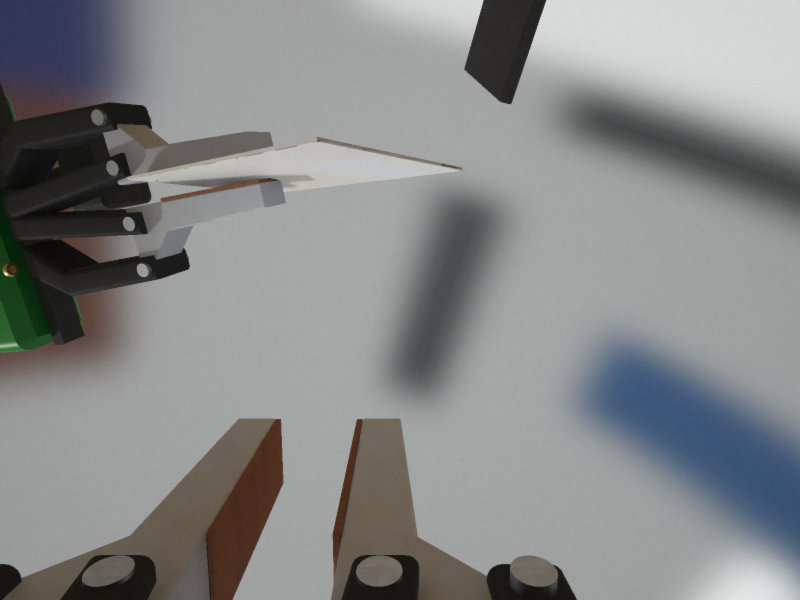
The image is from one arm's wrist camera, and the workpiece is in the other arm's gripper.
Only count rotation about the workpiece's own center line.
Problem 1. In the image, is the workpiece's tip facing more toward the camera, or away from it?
toward
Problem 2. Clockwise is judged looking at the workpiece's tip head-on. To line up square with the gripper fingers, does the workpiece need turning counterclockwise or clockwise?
counterclockwise
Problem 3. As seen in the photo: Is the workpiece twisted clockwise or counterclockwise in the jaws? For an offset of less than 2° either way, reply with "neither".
clockwise
